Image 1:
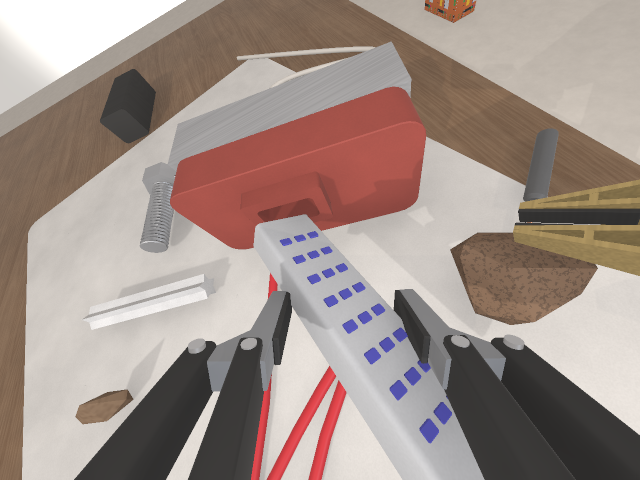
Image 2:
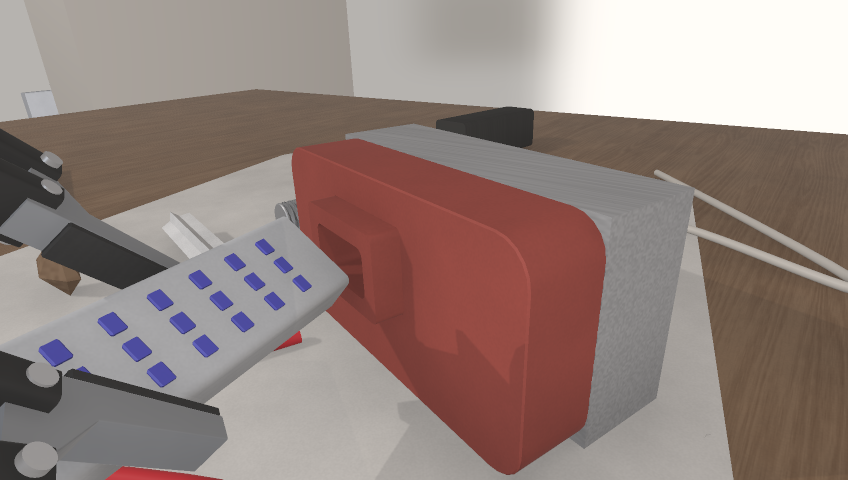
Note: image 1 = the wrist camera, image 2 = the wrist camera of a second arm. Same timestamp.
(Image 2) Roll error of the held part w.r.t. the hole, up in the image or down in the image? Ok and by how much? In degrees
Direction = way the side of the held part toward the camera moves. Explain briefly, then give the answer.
Across its tip, its midline runs from (275, 231) to (339, 293)
Matched to the hole, that would run from (271, 254) to (345, 269)
So it's rolled about 37° down in the image
Final answer: 37 degrees down

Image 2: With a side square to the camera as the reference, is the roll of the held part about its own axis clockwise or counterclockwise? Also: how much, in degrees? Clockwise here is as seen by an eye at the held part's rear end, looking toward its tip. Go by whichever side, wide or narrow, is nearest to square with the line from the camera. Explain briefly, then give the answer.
Across its tip, its midline runs from (275, 231) to (339, 293)
Square to the camera, that would run from (282, 223) to (331, 300)
So it's rolled about 19° counterclockwise
Final answer: 19 degrees counterclockwise

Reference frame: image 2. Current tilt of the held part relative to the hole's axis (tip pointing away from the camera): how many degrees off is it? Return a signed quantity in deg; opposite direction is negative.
+27

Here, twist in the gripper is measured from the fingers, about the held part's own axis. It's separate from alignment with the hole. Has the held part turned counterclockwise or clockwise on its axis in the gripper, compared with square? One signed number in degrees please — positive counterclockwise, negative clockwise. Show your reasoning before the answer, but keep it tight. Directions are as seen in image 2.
Across its tip, its midline runs from (275, 231) to (339, 293)
Square in the fingers, that would run from (271, 242) to (344, 282)
So it's rolled about 19° clockwise
Final answer: -19

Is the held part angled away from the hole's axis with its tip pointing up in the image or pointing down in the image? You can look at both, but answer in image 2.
up

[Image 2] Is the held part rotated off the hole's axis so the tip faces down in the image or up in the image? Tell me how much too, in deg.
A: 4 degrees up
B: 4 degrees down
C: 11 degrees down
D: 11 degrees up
D

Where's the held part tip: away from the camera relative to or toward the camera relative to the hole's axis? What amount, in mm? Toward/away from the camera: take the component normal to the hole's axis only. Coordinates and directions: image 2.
5.2 mm away

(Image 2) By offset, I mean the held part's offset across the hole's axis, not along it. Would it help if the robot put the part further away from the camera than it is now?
No
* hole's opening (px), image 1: (289, 213)
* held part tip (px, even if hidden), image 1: (280, 230)
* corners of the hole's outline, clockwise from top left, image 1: (255, 212), (311, 196), (320, 214), (270, 227)
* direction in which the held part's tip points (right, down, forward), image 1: [-0.56, -0.64, 0.52]
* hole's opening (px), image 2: (339, 259)
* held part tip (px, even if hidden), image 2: (307, 262)
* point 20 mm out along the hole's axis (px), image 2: (282, 276)
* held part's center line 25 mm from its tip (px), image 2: (253, 294)
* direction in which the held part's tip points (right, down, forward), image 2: [0.42, -0.35, 0.84]
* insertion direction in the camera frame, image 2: [0.81, -0.25, 0.52]
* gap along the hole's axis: 9.2 mm
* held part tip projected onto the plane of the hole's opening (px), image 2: (332, 254)
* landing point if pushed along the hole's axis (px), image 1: (280, 216)

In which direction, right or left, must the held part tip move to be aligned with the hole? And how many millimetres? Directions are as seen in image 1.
5.2 mm right
